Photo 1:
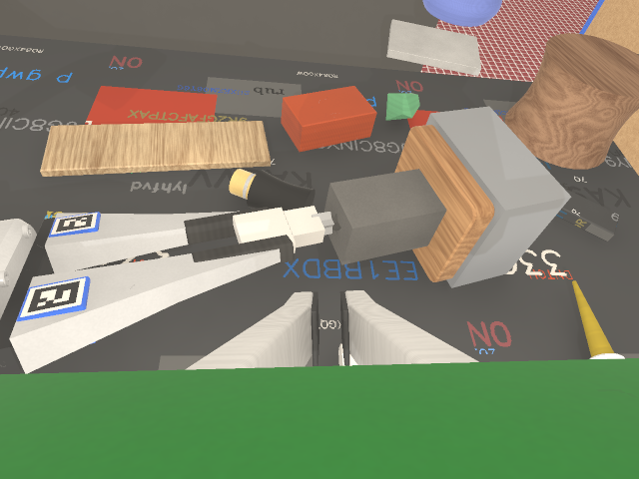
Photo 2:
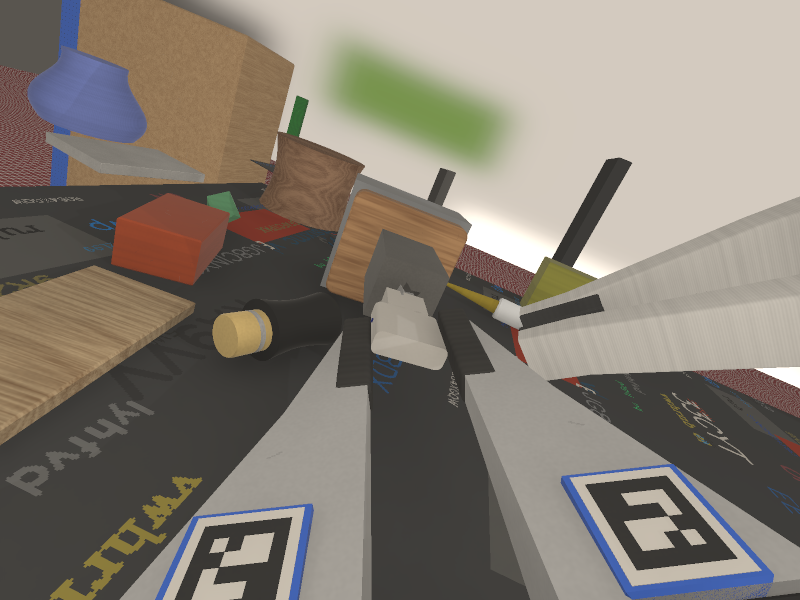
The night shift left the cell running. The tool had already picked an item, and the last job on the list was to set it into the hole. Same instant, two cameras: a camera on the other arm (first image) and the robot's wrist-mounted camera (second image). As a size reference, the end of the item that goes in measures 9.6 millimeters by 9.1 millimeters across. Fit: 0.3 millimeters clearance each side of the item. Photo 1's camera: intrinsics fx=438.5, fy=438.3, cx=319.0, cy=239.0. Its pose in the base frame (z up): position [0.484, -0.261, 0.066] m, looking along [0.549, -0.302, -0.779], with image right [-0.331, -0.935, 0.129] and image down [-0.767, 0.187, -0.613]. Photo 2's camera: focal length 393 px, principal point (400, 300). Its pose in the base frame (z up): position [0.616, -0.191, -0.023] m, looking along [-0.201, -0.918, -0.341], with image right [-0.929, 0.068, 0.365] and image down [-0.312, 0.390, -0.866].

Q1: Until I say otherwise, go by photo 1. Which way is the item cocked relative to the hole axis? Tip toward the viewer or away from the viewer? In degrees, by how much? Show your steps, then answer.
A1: If it were straight, the item would be seen about 71° from end-on
It's seen about 71° from end-on
Its tail end leans 71 - 71 = 0°
=> 0 degrees
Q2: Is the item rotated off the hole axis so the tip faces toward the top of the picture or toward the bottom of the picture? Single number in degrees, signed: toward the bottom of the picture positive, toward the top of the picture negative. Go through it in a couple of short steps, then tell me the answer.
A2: Tip at (330, 221)
30 mm back along its center line: (259, 234)
If it were straight, that would be at (259, 234)
The difference has a component of 0.0 px toward the bottom of the picture
At about 2.54 px/mm, that's 0.0 / 2.54 = 0.0 mm
Its tail end leans asin(0.0 / 30) = 0° that way
=> 0
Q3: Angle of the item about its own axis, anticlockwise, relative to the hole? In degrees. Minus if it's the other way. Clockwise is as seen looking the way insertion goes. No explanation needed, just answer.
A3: 1
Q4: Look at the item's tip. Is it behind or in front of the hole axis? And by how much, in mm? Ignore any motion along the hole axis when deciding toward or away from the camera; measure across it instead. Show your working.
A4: Photo 1: tip at (330, 221), hole at (336, 224)
Photo 2: tip at (400, 297), hole at (405, 296)
Let g be the gap along the axis, d the offset away from photo 1's camera, and s the offset downward in photo 1
s ≈ -1.7 mm
In photo 1 it looks 2.1 mm out along the axis: 0.94 g + 0.34 d = 2.1
In photo 2 it looks -2.0 mm across the axis (right is positive): -0.94 d + 0.34 s = -2.0
Solving: g = 1.7 mm, d = 1.5 mm
=> 1.5 mm behind
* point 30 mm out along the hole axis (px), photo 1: (265, 238)
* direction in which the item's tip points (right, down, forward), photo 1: [0.93, -0.19, 0.30]
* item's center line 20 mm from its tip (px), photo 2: (404, 321)
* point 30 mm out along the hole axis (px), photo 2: (414, 335)
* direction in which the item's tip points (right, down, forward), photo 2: [-0.07, -0.39, 0.92]
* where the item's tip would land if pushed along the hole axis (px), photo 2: (399, 295)
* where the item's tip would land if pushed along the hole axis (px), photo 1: (334, 220)
